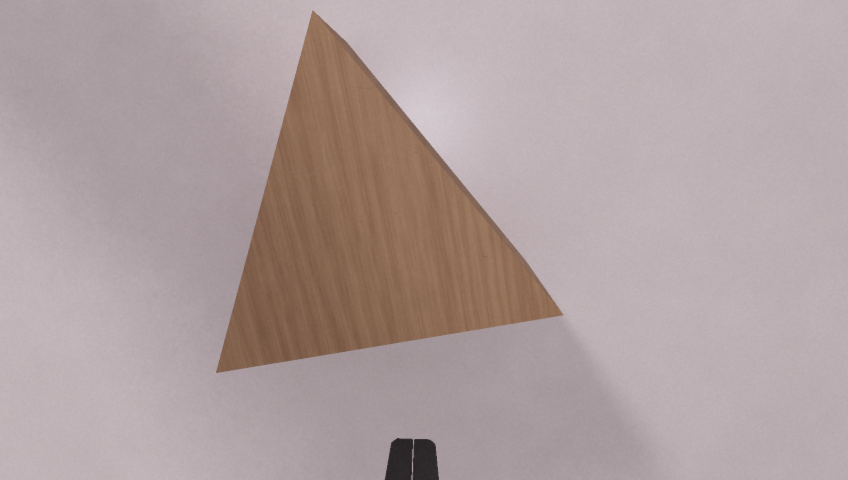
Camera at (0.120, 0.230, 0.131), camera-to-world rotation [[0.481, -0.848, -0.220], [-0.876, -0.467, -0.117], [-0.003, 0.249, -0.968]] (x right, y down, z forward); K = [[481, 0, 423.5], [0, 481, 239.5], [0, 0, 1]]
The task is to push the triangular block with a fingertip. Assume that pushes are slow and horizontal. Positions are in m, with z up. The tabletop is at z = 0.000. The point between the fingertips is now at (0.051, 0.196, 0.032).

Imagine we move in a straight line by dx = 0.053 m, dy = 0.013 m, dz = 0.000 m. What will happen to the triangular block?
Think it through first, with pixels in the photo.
The push goes from (413, 444) to (477, 230).
In the photo, it goes mostly up.
The center of mass is at (374, 224). Projected to the push's height, it's at (368, 237).
The push's line passes right of the center of mass.
Pushing up, right of the center of mass, turns it counterclockwise.
Answer: It slides, and turns counterclockwise by about 30° (seen from above).
